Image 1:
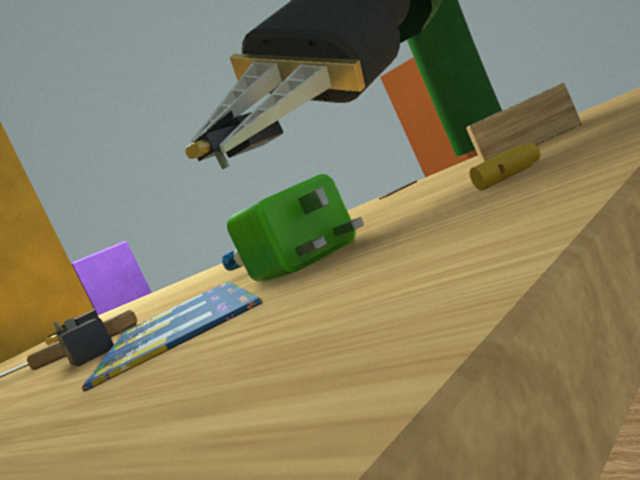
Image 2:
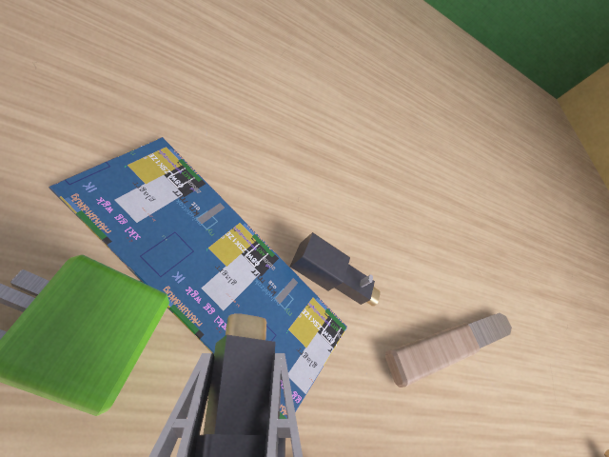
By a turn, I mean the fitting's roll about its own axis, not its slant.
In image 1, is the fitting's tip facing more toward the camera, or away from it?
toward
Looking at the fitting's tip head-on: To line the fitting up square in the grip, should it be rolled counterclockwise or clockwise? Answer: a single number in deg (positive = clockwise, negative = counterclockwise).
29.2
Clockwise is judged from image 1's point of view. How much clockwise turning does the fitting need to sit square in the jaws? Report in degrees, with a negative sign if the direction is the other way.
29.2
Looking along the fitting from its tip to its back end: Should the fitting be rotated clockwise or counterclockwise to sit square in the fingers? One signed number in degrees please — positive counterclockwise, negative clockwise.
-29.2
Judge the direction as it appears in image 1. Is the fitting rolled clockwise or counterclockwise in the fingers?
counterclockwise
